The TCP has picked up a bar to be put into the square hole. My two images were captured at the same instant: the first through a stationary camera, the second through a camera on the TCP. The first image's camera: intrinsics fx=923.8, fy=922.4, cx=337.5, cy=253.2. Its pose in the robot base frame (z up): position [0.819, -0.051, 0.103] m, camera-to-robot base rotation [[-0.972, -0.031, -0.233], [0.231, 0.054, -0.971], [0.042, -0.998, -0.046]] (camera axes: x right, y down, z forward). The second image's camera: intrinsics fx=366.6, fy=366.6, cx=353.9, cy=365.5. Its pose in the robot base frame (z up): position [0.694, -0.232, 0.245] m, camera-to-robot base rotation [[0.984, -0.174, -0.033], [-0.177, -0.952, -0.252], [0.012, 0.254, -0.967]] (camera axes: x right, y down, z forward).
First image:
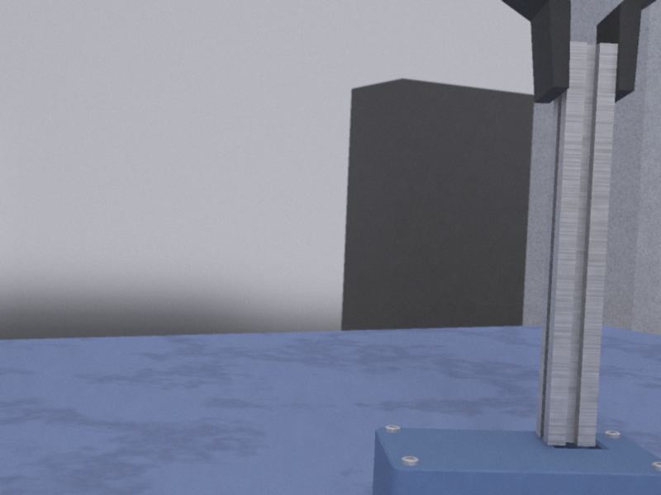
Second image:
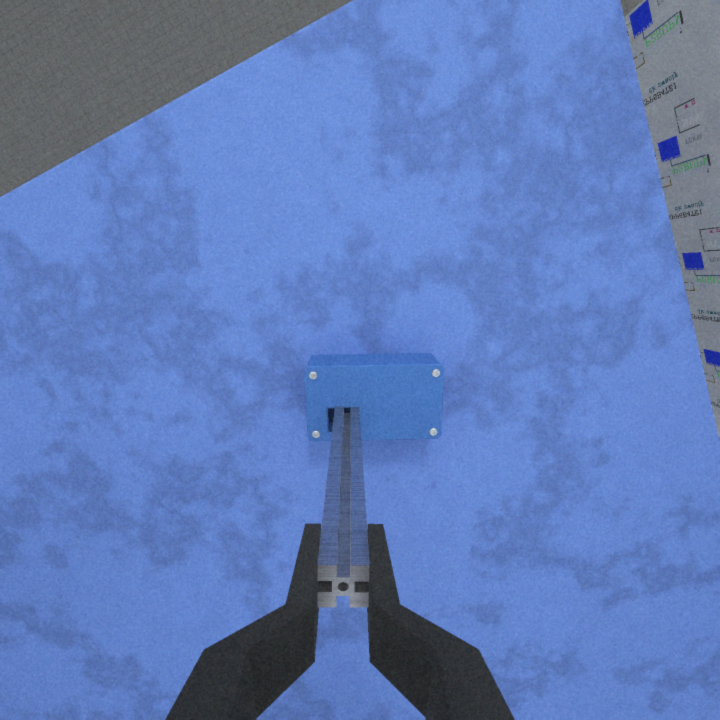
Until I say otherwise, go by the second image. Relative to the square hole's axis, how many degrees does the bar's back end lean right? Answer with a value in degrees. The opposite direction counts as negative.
0
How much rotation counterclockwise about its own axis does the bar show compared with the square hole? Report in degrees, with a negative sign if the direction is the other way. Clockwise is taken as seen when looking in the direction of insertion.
-2
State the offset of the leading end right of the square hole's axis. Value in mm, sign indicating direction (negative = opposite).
4
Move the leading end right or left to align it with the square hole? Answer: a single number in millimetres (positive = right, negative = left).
-4
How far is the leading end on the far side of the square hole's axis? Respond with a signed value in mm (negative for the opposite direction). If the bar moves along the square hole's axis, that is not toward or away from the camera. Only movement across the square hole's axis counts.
-2
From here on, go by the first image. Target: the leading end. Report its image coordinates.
(564,439)
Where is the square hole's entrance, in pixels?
(573,441)
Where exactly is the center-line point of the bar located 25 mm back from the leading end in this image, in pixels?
(568,362)
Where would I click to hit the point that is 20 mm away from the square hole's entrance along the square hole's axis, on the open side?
(577,380)
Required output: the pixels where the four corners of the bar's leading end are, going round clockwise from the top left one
(535,433), (580,434), (595,446), (547,444)
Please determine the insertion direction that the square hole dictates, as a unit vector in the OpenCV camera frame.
[-0.04, 1.00, 0.05]
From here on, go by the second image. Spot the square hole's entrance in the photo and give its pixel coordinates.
(340,420)
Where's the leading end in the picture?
(346,418)
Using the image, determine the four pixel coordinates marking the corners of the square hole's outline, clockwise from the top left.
(327,409), (353,408), (353,432), (328,432)
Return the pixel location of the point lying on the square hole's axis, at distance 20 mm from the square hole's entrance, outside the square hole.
(340,434)
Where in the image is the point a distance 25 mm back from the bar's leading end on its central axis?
(346,435)
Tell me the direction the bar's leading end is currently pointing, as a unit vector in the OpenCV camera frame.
[-0.01, -0.25, 0.97]
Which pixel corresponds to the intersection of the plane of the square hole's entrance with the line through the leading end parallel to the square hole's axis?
(346,417)
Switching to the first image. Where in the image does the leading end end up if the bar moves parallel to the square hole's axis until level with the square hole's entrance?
(564,443)
